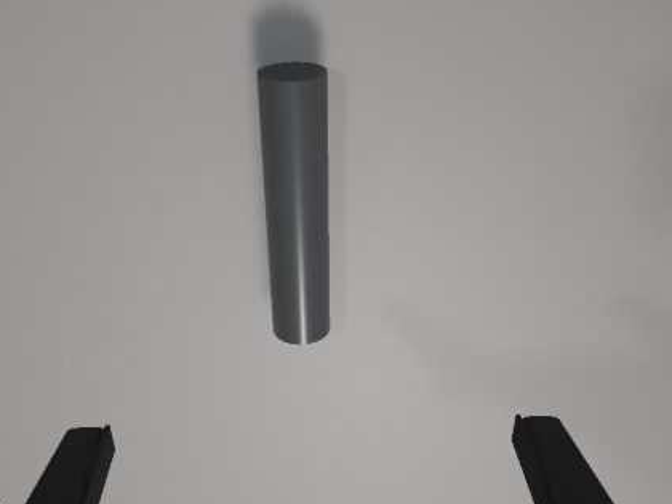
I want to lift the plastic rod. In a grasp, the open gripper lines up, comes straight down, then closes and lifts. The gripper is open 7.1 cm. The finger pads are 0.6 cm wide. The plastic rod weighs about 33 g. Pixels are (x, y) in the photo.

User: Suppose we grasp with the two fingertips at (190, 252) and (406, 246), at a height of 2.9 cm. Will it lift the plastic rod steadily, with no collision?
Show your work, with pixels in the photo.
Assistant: Way in: clear.
Between the pads: nothing. They close 0.6 cm short of it.
Answer: No
